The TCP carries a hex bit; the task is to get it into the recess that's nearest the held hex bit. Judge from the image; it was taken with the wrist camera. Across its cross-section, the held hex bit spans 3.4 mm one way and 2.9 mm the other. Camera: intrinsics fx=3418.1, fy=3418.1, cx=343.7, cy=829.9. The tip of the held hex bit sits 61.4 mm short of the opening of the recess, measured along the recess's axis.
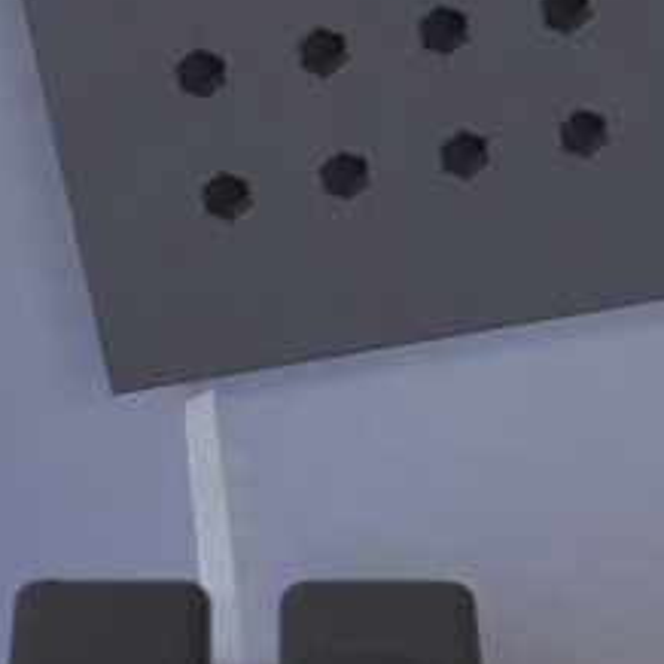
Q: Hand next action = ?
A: Swing the hex bit's tail end 3 degrees to the left and 4 degrees away from the viewer, pivoting on its tip. Roll it 11 degrees anticlockwise, as seen from its tail end. Move the hex bit 0.12 cm to the left. Then slide it straight in.
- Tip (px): (211,415)
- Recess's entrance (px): (202,75)
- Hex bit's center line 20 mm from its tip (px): (227,548)
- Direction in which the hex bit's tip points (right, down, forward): [-0.07, -0.45, 0.89]
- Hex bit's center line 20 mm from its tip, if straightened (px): (208,571)
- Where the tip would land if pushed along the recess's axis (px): (219,72)
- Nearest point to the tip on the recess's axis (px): (190,419)
